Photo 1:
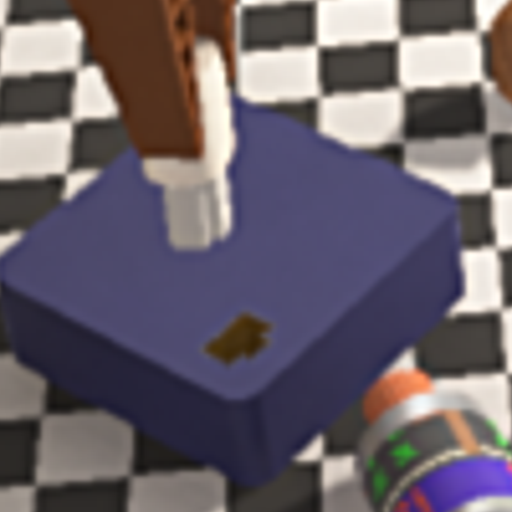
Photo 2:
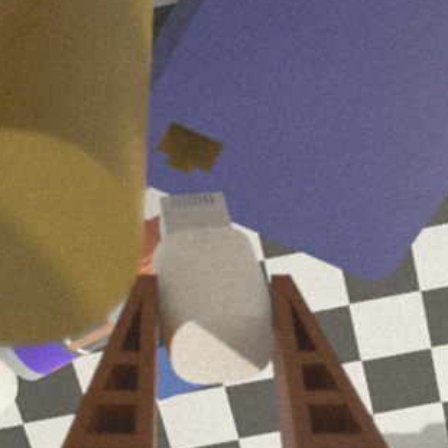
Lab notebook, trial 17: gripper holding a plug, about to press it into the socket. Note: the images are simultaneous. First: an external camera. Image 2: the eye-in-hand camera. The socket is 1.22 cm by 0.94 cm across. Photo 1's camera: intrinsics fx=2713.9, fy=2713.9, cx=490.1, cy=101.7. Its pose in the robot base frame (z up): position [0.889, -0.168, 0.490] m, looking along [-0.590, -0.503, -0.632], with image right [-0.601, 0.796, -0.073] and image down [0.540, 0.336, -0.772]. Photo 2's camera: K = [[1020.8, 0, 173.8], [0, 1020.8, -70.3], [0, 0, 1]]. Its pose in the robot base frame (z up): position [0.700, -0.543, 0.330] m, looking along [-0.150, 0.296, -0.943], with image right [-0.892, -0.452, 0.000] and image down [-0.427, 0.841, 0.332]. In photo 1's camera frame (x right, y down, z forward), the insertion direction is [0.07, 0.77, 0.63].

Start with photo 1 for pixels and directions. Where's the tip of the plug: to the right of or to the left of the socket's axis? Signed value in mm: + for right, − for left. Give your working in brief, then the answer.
Tip at (197, 230), socket at (237, 338)
Gap along the axis ≈ 27.0 mm
Pushed straight in, it lands at (218, 338)
Its miss has a component of 18.4 px left
Scale that way ≈ 5.44 px/mm
Offset = 18.4 / 5.44 = 3.4 mm
Final answer: -3.4

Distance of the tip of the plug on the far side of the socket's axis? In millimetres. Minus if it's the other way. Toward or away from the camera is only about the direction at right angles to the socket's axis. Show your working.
Photo 1: tip at (197, 230), socket at (237, 338)
Photo 2: tip at (190, 208), socket at (190, 147)
Let g be the gap along the axis, d the offset away from photo 1's camera, and s the offset to the right in photo 1
s ≈ -3.4 mm
In photo 1 it looks 20.3 mm out along the axis: 0.73 g + 0.69 d = 20.3
In photo 2 it looks -0.3 mm across the axis (right is positive): 0.94 d + 0.34 s = -0.3
Solving: g = 26.9 mm, d = 0.9 mm
Final answer: 0.9

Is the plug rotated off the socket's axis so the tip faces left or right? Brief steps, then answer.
Tip at (197, 230)
10 mm back along its center line: (192, 183)
If it were straight, that would be at (189, 188)
The difference has a component of 3.0 px right
At about 5.7 px/mm, that's 3.0 / 5.7 = 0.5 mm
Its back end leans asin(0.5 / 10) = 3° that way, so its tip points left
Final answer: left

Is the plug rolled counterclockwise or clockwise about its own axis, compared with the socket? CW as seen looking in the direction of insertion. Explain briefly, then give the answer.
Across its tip, its midline runs from (174, 228) to (221, 231)
Matched to the socket, that would run from (179, 222) to (216, 238)
So it's rolled about 27° counterclockwise
Final answer: counterclockwise

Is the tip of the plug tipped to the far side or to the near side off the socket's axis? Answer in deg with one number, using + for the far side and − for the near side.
-6
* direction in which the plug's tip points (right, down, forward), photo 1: [0.04, 0.84, 0.54]
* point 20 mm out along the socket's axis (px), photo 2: (191, 202)
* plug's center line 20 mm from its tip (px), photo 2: (207, 280)
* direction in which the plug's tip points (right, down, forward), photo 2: [-0.12, -0.34, 0.93]
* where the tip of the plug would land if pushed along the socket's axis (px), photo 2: (188, 132)
